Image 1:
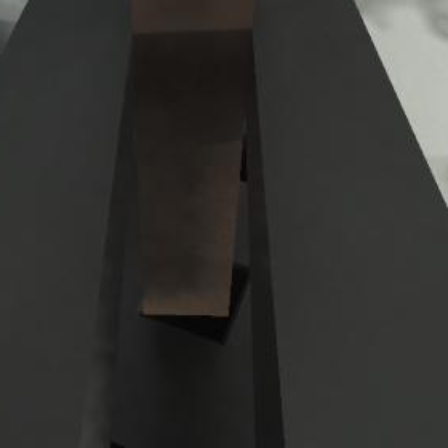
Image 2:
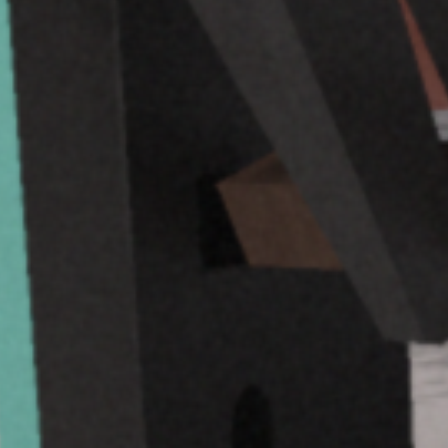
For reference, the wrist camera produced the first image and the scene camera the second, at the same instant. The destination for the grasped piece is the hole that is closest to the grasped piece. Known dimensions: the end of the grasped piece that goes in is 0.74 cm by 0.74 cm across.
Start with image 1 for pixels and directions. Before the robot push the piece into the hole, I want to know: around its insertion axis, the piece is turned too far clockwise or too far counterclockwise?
Too far counterclockwise

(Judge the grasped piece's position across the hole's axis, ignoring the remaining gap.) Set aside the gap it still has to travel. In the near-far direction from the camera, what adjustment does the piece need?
Move it farther from the camera.

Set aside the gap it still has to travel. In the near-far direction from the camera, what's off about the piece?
It's too near the camera.

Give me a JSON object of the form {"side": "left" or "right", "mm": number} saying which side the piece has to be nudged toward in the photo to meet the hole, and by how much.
{"side": "right", "mm": 1}

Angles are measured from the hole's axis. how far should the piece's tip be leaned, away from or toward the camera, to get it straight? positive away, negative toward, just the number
-3°

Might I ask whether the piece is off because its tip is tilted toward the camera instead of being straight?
No
